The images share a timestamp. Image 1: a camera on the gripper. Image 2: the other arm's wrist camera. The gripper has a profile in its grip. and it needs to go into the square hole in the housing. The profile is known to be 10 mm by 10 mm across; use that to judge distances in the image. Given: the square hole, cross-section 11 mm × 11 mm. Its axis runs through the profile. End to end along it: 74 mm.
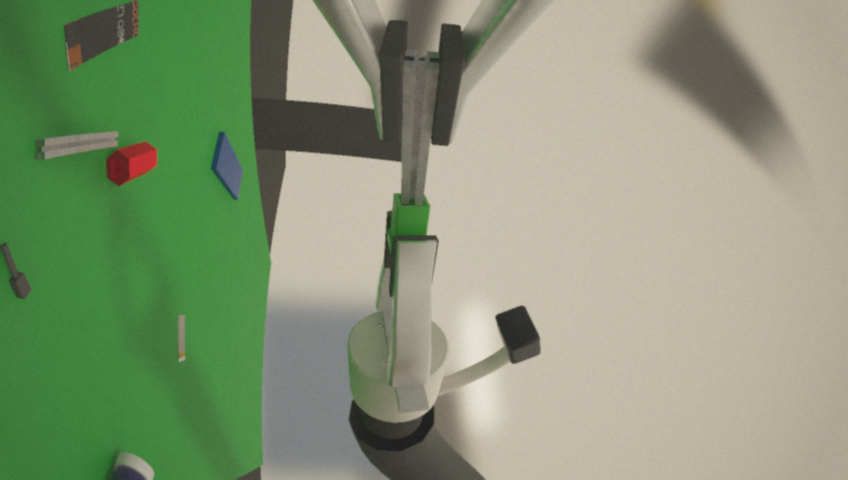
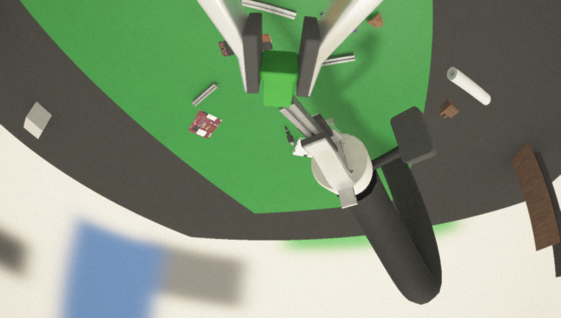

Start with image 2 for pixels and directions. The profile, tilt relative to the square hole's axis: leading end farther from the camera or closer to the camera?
Closer
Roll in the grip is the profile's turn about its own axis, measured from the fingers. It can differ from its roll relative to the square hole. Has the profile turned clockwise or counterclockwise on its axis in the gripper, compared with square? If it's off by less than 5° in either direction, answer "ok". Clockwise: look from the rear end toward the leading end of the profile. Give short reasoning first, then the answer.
Across its leading end, its midline runs from (277, 104) to (292, 97)
Square in the fingers, that would run from (277, 104) to (292, 97)
So it's rolled about 0°
Final answer: ok
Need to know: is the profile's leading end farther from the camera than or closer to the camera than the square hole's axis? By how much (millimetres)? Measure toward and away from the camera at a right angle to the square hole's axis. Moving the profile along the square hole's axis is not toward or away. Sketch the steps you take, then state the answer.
Image 2: leading end at (285, 100), square hole at (277, 96)
Image 1: leading end at (412, 195), square hole at (411, 199)
Let g be the gap along the axis, d the offset away from image 2's camera, and s the offset to the right in image 2
s ≈ 4.8 mm
In image 2 it looks 2.4 mm out along the axis: 0.67 g - 0.74 d + 0.02 s = 2.4
In image 1 it looks 0.2 mm across the axis (right is positive): -0.97 d + 0.25 s = 0.2
Solving: g = 4.6 mm, d = 1.0 mm
Final answer: Farther, 1.0 mm
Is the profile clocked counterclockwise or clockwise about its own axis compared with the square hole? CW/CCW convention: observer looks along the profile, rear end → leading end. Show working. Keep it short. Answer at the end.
Across its leading end, its midline runs from (277, 104) to (292, 97)
Matched to the square hole, that would run from (277, 102) to (292, 98)
So it's rolled about 11° clockwise
Final answer: Clockwise
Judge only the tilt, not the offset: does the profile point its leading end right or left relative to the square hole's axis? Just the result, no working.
Left
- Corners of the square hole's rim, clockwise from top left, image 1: (398, 194), (420, 195), (424, 204), (402, 204)
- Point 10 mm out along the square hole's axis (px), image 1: (413, 180)
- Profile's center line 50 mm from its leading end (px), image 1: (417, 116)
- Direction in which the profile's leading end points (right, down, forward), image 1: [-0.05, 0.42, 0.90]
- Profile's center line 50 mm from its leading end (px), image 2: (313, 131)
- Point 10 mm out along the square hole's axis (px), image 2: (276, 106)
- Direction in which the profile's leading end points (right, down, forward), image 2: [-0.49, -0.26, -0.83]
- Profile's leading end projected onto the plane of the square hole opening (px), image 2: (285, 95)
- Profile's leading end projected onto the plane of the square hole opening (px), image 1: (411, 204)
